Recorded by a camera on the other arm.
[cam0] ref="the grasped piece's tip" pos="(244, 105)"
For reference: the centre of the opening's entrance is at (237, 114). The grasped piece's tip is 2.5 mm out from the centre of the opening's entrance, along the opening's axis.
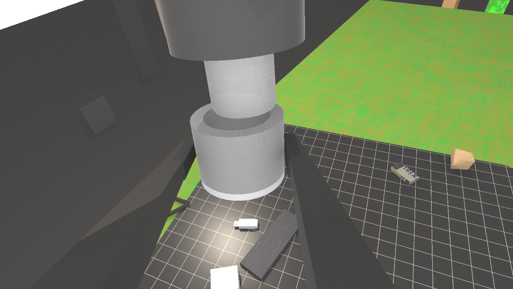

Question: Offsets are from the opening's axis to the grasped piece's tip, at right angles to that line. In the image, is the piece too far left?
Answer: No
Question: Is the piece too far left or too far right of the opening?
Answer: right
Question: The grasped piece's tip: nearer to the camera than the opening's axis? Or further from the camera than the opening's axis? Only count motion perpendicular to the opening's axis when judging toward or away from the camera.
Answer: Further
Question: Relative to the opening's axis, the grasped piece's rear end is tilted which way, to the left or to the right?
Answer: Left
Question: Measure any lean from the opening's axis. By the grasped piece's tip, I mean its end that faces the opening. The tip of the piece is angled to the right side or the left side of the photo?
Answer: It is angled to the right side.
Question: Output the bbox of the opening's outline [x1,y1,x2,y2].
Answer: [203, 101, 270, 130]
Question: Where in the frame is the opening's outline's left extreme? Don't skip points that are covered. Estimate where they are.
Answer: (203, 117)
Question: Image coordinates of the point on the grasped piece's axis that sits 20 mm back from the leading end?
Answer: (239, 64)
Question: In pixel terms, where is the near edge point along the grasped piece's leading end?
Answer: (246, 118)
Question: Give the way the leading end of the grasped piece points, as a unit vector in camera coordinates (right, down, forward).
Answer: [0.09, 0.86, 0.50]
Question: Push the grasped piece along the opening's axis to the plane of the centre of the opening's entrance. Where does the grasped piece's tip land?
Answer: (244, 110)
